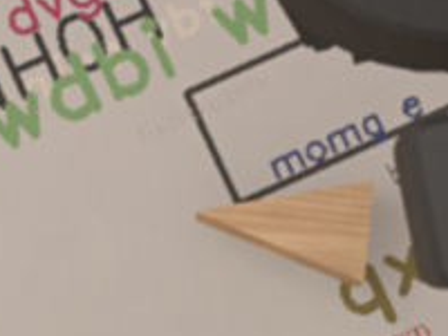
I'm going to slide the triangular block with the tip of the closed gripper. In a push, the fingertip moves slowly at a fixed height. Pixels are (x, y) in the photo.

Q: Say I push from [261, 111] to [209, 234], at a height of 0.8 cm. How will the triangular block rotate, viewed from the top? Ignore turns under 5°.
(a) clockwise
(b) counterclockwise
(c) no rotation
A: b
